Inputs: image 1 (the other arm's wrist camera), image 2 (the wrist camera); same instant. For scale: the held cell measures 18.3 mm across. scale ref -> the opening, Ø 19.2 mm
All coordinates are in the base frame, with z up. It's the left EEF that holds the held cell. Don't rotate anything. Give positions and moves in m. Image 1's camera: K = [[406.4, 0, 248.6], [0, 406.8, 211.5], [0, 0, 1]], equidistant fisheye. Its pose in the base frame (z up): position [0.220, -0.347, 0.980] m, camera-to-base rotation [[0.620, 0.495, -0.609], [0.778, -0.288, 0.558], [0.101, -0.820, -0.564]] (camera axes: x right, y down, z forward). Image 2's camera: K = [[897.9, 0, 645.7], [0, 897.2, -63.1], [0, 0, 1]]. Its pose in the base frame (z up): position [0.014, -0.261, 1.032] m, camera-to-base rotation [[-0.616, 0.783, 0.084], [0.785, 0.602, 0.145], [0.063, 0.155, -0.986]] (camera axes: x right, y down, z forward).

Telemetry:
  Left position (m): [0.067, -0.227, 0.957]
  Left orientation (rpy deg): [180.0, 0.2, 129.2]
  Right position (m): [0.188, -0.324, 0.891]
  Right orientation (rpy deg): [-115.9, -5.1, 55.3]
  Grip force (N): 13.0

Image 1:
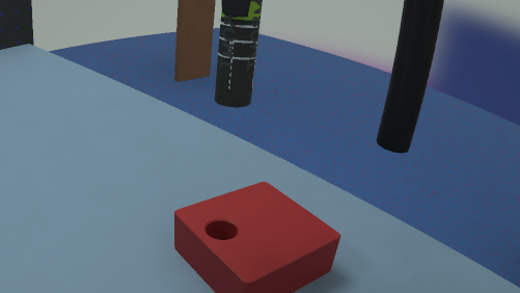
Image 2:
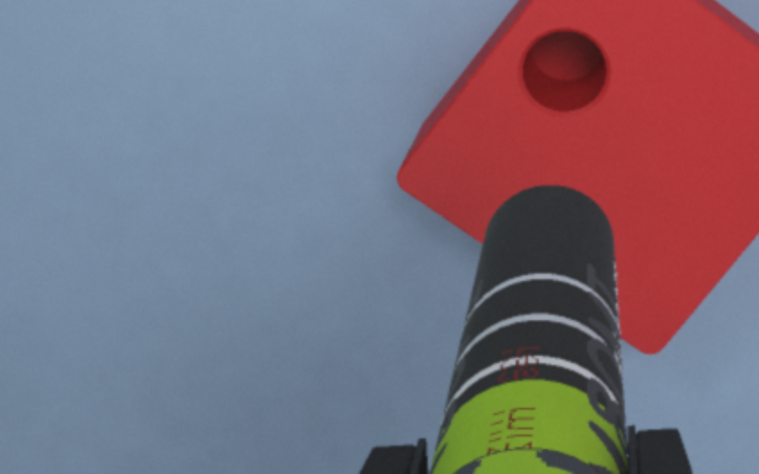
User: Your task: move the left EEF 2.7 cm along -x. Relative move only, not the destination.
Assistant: [-0.027, 0.000, 0.000]
